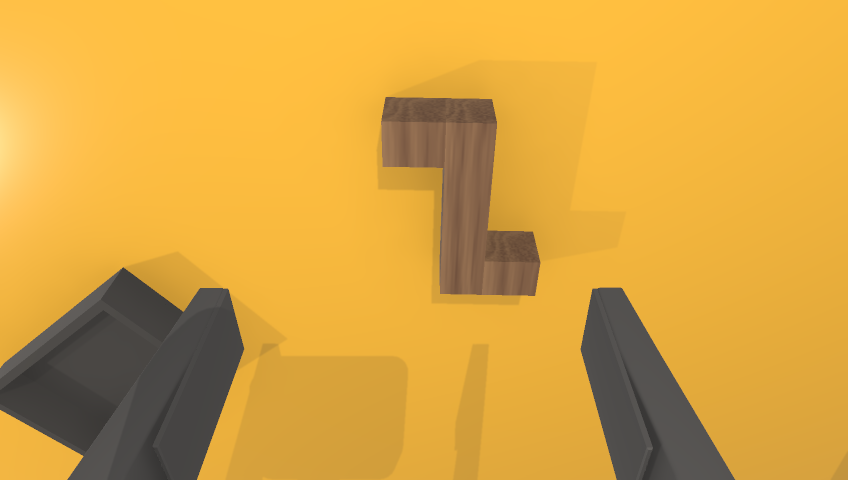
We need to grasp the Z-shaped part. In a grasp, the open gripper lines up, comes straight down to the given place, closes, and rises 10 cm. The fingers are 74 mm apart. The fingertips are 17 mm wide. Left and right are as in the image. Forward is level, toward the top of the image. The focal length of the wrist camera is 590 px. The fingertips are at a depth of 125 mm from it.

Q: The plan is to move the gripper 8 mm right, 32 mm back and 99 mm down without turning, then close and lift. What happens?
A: It's held firmly, and lifts cleanly.

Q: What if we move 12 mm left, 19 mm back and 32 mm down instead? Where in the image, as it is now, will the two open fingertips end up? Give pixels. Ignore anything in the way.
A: [237, 289] and [506, 289]

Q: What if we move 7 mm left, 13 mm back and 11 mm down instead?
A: [229, 328] and [535, 328]
